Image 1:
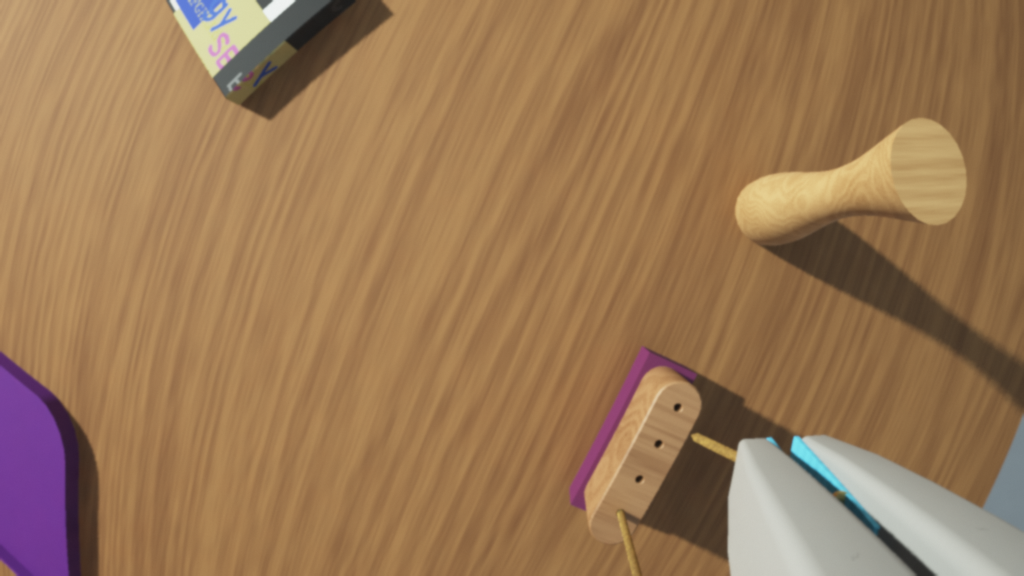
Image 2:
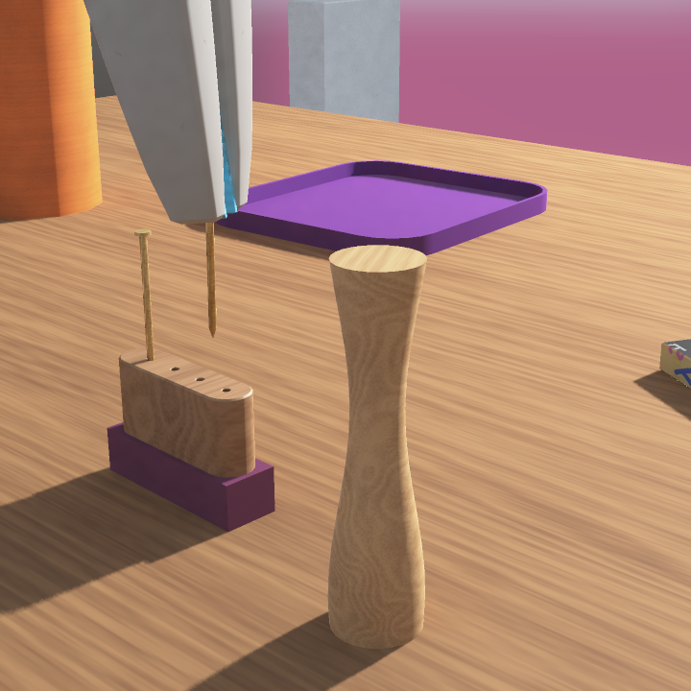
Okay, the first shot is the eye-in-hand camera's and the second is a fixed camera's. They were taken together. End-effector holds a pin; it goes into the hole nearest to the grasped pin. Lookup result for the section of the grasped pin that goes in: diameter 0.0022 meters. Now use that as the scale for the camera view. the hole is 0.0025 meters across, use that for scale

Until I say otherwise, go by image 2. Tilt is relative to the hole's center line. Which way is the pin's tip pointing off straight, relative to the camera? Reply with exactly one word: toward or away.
away

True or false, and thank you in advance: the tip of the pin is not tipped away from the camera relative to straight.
False

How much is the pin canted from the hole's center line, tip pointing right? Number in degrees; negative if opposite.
-1

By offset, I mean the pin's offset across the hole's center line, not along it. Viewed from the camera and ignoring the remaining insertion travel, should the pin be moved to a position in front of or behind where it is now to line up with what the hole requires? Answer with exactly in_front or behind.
in_front

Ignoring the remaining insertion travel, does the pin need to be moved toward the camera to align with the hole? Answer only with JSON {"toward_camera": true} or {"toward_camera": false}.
{"toward_camera": true}

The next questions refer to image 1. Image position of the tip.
(691, 435)

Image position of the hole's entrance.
(678, 407)

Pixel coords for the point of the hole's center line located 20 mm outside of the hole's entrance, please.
(695, 427)

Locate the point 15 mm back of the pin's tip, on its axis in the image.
(716, 447)

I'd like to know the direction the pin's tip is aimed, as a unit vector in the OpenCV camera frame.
[-0.09, 0.06, 0.99]

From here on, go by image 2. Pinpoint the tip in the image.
(213, 337)

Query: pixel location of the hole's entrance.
(226, 390)

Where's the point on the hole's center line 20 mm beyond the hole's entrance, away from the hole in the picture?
(223, 324)

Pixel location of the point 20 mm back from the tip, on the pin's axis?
(211, 275)

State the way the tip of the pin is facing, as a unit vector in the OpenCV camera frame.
[-0.03, 0.86, 0.51]

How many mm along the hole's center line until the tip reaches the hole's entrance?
15.8 mm

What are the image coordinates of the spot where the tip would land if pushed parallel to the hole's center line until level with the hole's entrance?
(215, 388)

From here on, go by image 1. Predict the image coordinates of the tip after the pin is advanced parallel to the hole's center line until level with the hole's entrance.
(678, 418)

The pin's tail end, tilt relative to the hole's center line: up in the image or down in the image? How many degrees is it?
5° up
